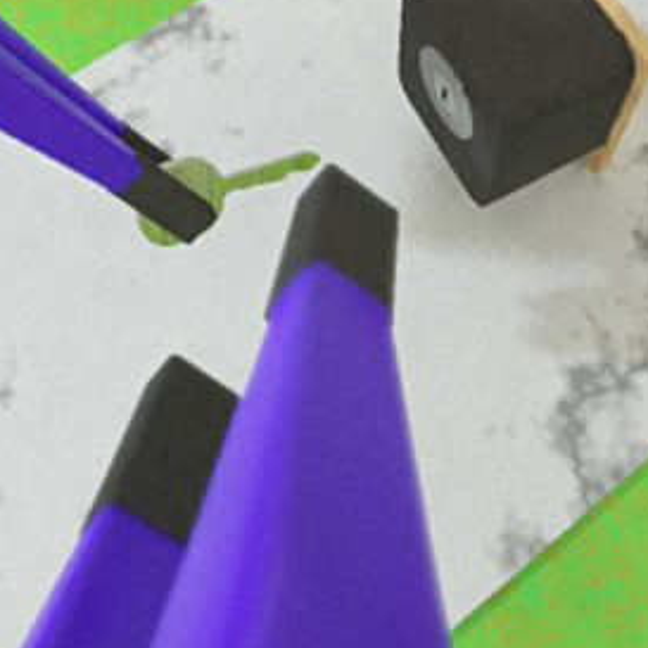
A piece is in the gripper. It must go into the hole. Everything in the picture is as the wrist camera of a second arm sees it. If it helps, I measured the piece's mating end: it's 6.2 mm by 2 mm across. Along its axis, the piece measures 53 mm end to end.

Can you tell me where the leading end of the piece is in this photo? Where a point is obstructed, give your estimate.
(318, 157)
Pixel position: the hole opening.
(444, 93)
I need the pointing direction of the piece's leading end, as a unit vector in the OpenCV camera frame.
[0.81, -0.28, 0.51]
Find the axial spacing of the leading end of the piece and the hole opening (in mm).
40.1 mm
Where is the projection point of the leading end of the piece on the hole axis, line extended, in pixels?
(317, 155)
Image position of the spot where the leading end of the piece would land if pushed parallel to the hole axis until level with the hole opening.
(444, 96)
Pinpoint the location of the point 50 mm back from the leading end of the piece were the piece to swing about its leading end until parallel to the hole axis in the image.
(148, 239)
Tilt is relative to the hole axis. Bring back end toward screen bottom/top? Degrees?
Toward screen bottom, 7°
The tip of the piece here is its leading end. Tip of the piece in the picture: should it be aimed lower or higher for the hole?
higher
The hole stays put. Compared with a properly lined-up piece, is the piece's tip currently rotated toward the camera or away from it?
The tip is rotated 17° away from the camera.
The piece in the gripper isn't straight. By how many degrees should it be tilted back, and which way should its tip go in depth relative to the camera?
17°, tip toward the camera
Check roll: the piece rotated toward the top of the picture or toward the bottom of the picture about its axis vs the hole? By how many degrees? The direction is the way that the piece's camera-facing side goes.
Unclear from this view: probably between 43 degrees up and 6 degrees down. I'd look again from closer, or from another side.
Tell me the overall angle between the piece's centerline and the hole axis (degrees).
18 degrees
